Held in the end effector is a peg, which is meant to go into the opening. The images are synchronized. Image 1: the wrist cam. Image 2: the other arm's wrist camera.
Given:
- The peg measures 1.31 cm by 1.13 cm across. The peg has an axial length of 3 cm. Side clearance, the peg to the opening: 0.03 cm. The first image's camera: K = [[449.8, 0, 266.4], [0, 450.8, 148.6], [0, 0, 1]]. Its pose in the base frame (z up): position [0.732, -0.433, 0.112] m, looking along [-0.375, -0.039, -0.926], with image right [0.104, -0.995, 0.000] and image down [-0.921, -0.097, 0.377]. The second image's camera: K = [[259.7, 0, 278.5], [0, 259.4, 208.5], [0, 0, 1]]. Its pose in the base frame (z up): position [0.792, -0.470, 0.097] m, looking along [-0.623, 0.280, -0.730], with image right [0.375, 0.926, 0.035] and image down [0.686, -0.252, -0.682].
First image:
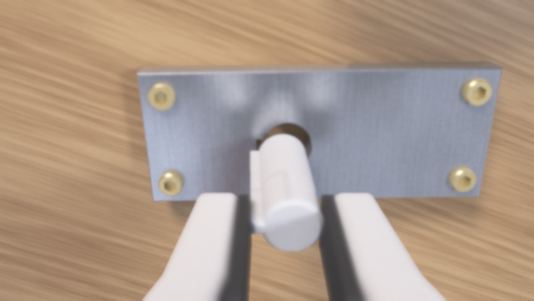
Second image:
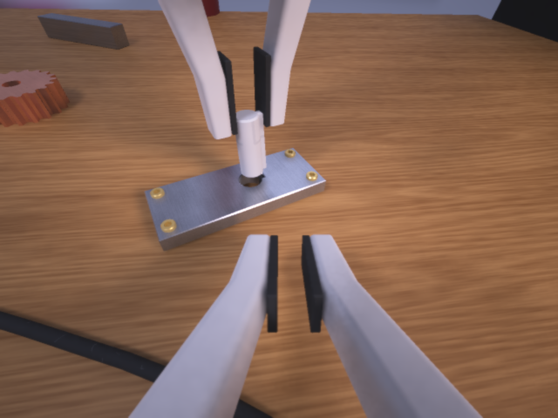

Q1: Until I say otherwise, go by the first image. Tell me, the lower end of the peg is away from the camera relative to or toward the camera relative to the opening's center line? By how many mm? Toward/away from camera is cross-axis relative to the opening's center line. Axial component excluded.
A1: 0.6 mm away

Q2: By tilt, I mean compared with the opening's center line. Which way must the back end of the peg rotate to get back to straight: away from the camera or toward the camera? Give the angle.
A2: Toward the camera, 3°

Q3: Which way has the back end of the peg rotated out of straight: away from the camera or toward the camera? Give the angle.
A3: Away from the camera, 3°

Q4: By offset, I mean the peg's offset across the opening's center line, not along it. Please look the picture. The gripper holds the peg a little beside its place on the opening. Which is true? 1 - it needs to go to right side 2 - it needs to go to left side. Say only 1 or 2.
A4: 1

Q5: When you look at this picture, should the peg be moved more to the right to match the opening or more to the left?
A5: right

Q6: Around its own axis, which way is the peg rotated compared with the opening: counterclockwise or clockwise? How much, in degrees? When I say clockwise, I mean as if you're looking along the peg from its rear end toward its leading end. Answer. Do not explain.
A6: 1° clockwise

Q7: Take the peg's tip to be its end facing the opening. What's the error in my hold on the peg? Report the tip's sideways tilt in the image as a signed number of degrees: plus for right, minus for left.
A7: -2°

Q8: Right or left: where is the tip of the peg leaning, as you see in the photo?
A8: left
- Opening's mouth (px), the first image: (287, 146)
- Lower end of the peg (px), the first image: (281, 154)
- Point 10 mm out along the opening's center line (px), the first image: (289, 162)
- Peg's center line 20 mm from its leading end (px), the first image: (288, 198)
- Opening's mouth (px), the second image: (250, 179)
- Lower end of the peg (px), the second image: (252, 171)
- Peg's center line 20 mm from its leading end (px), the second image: (248, 136)
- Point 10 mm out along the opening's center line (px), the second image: (249, 163)
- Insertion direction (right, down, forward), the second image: [-0.03, 0.68, 0.73]
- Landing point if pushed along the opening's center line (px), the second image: (252, 177)
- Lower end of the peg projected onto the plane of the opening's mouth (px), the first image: (281, 148)

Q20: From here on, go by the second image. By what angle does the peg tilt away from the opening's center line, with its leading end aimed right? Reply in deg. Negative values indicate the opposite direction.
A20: 3

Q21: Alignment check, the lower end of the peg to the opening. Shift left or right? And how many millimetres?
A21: 1.1 mm left

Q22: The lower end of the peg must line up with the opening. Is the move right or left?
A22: Left

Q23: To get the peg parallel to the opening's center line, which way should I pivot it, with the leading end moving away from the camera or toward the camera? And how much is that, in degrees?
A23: 2° away

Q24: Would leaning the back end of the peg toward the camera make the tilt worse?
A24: No
